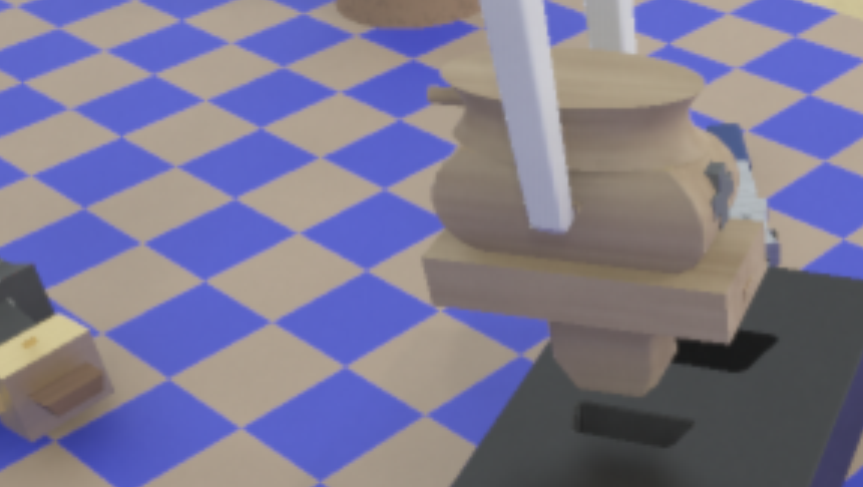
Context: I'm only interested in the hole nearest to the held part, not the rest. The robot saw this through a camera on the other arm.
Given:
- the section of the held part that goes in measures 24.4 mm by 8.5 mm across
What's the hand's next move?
Shift the held part 2 mm right and 1 mm closer to the camera. Then slide it straight in.
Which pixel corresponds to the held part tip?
(614, 383)
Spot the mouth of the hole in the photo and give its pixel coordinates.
(627, 424)
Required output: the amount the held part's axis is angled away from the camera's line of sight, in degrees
53
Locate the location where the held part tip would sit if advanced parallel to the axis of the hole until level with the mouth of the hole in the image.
(618, 422)
